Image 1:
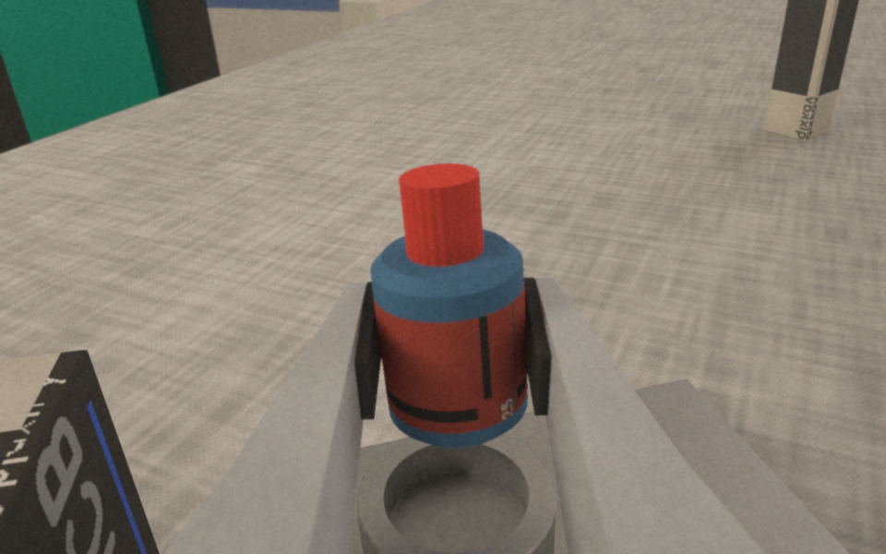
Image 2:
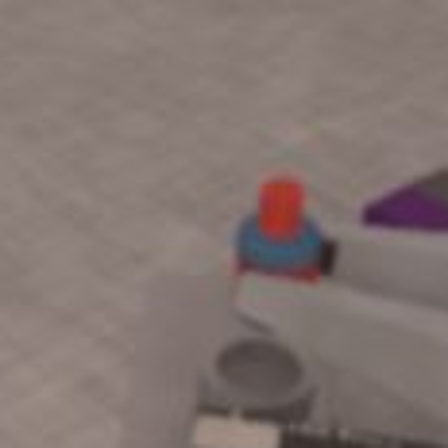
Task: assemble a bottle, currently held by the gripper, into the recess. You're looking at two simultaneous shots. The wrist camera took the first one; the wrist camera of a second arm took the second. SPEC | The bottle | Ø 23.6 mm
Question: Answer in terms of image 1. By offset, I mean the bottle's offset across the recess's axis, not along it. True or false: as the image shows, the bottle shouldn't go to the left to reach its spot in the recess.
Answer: False
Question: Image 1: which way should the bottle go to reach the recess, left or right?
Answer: left
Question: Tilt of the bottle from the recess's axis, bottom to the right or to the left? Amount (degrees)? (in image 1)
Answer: 2° right
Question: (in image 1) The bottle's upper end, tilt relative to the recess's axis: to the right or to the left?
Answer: left
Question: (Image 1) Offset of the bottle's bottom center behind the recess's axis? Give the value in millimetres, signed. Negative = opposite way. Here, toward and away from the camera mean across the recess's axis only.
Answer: -1.2
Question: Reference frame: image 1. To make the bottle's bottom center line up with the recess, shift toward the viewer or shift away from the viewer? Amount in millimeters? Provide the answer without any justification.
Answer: 1.2 mm away
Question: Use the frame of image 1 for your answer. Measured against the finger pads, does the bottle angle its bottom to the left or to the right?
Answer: right
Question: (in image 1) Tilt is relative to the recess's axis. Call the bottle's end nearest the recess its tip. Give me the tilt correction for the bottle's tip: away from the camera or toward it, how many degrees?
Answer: Away from the camera, 4°
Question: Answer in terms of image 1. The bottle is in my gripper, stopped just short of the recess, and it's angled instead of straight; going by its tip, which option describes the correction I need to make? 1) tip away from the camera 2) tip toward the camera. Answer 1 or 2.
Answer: 1
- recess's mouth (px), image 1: (455, 492)
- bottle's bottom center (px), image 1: (458, 410)
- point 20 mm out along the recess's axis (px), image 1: (452, 408)
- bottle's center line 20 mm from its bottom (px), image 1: (450, 307)
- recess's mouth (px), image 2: (259, 366)
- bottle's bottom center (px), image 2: (273, 312)
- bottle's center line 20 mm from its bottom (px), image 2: (277, 256)
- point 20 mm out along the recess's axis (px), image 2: (268, 315)
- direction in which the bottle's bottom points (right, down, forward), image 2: [0.00, 0.71, 0.70]
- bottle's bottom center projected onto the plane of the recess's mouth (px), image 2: (264, 365)
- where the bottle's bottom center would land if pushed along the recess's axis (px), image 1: (462, 496)
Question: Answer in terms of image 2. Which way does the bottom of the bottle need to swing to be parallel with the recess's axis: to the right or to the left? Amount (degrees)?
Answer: 4° left
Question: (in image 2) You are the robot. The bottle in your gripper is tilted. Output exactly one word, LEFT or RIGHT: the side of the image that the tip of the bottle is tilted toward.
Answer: RIGHT
